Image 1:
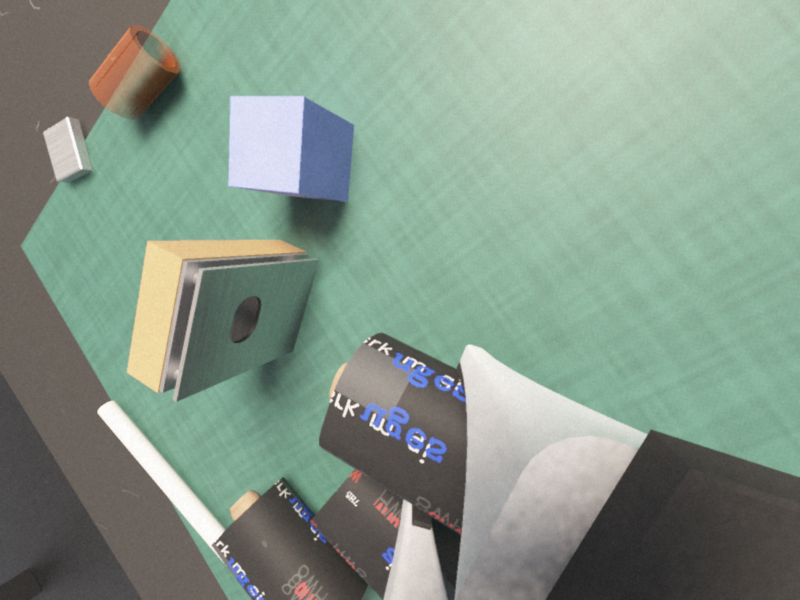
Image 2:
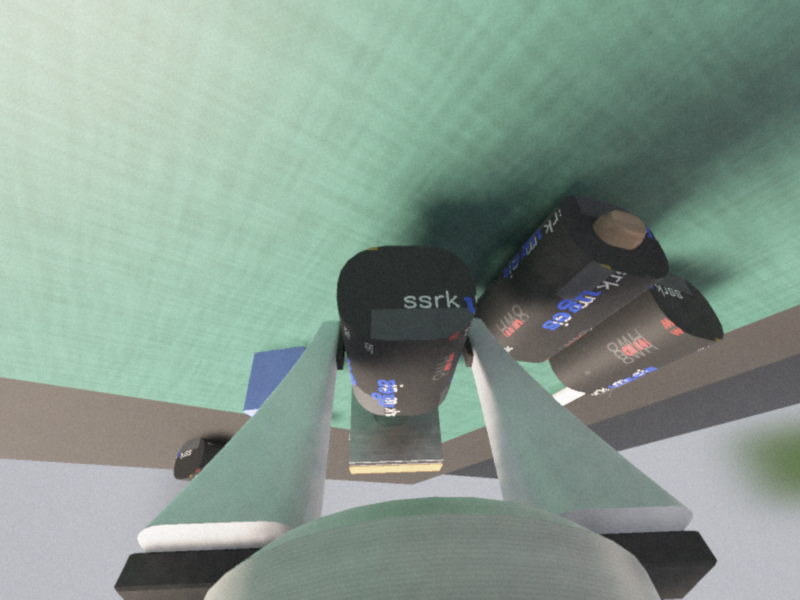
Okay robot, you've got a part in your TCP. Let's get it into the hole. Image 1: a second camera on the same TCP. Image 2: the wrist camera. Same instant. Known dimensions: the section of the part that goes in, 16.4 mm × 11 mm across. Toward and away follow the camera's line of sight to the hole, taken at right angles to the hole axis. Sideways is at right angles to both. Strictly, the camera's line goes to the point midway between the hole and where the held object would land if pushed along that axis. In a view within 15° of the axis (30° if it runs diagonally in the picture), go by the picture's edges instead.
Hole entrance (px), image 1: [246, 319]
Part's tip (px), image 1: [338, 380]
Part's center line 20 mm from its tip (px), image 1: [391, 409]
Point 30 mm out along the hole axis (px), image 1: [314, 357]
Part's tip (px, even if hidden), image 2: [400, 381]
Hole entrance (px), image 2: [391, 413]
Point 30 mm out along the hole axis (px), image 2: [392, 391]
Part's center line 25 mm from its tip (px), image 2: [402, 354]
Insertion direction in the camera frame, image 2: [-0.03, 0.57, 0.82]
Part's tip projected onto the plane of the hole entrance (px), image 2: [398, 413]
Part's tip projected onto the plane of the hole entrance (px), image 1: [244, 328]

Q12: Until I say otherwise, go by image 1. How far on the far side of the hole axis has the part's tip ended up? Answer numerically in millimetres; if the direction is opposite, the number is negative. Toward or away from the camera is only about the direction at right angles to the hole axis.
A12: +1.8

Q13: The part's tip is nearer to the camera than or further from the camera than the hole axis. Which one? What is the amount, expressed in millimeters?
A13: 1.8 mm further

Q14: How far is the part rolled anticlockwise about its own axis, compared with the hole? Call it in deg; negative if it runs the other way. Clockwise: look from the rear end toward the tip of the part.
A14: 0

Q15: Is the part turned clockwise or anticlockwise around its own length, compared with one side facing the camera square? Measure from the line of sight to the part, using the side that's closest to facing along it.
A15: Anticlockwise
